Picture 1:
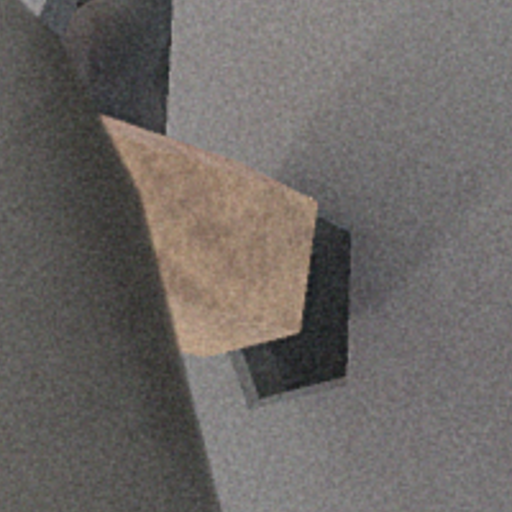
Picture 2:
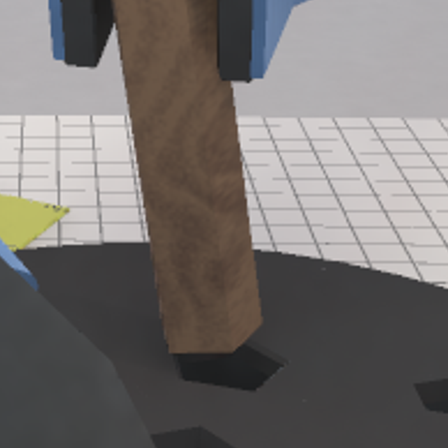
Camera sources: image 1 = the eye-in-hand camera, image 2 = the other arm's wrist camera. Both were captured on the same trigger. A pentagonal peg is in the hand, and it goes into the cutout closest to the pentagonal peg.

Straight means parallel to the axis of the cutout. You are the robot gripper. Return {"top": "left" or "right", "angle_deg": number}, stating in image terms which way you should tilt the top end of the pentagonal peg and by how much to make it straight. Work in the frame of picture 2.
{"top": "right", "angle_deg": 11}
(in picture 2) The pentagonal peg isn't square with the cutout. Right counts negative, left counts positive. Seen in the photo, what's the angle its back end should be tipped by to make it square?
-11°
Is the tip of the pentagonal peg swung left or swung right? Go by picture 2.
It's swung right.
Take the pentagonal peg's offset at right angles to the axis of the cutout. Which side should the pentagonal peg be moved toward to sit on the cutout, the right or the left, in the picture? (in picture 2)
right
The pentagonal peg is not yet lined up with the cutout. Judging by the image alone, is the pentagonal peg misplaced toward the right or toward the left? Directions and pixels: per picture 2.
Toward the left
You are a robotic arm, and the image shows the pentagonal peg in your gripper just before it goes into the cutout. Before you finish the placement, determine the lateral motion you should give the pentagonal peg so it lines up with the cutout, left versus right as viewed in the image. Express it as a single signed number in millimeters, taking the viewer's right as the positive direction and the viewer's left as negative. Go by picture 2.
+3.7 mm
